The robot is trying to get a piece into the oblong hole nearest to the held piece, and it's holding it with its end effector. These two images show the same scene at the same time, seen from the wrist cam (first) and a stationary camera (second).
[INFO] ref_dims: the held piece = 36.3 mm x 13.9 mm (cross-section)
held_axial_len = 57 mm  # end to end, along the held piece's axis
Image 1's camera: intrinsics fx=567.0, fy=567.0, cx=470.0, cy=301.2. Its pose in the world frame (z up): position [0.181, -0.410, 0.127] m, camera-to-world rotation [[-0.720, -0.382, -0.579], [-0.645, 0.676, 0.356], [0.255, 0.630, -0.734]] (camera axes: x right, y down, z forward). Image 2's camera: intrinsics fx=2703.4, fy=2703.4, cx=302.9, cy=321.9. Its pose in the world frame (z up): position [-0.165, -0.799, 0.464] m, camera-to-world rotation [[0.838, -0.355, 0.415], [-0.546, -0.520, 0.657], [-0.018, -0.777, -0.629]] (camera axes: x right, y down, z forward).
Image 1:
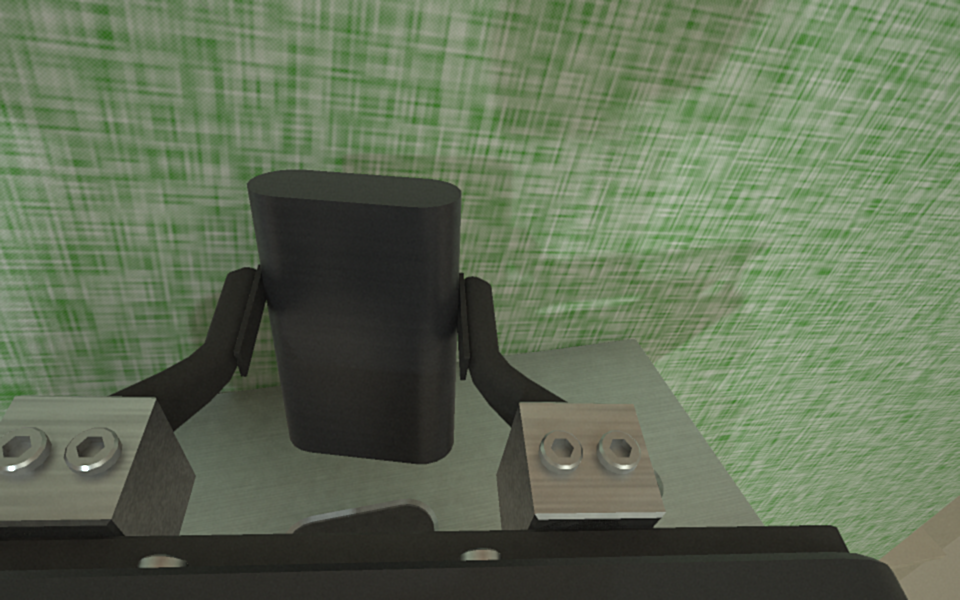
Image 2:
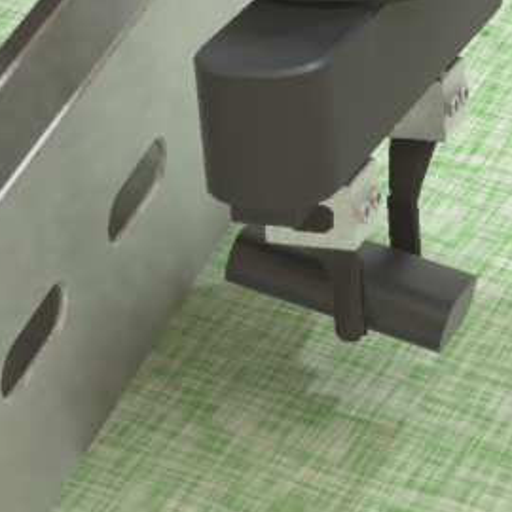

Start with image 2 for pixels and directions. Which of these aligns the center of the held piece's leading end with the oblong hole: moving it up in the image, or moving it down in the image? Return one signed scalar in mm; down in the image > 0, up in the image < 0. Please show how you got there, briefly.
Tip at (248, 243), oblong hole at (138, 191)
Gap along the axis ≈ 31.5 mm
Pushed straight in, it lands at (132, 219)
Its miss has a component of 28.4 px down in the image
Scale that way ≈ 3.91 px/mm
Offset = 28.4 / 3.91 = 7.3 mm
Answer: -7.3
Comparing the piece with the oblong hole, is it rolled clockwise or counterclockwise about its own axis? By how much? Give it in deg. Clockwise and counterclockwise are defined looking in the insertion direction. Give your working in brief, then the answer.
Across its tip, its midline runs from (241, 268) to (254, 217)
Matched to the oblong hole, that would run from (244, 263) to (251, 222)
So it's rolled about 22° clockwise
Answer: clockwise, 22°
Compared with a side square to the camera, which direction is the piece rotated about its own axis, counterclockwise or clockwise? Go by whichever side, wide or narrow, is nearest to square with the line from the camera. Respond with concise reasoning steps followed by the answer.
Across its tip, its midline runs from (241, 268) to (254, 217)
Square to the camera, that would run from (239, 269) to (256, 217)
So it's rolled about 20° counterclockwise
Answer: counterclockwise
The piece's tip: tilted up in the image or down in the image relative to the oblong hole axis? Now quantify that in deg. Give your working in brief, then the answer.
Tip at (248, 243)
50 mm back along its center line: (433, 305)
If it were straight, that would be at (436, 282)
The difference has a component of 24.0 px down in the image
At about 4.02 px/mm, that's 24.0 / 4.02 = 6.0 mm
Its back end leans asin(6.0 / 50) = 7° that way, so its tip points up in the image
Answer: up, 7°
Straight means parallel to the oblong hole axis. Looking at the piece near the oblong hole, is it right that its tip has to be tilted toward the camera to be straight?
No
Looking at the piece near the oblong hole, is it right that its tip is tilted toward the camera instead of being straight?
Yes
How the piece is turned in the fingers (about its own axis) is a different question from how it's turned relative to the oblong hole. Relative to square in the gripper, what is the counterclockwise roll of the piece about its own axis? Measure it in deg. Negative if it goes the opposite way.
-11
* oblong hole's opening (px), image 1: (361, 536)
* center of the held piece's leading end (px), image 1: (371, 434)
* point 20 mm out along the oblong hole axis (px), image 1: (357, 491)
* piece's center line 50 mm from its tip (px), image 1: (357, 223)
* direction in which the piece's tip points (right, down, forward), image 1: [-0.04, 0.86, 0.51]
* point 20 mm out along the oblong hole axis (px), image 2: (210, 206)
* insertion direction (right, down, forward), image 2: [-0.94, -0.20, 0.27]
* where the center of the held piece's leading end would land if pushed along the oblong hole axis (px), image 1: (375, 511)
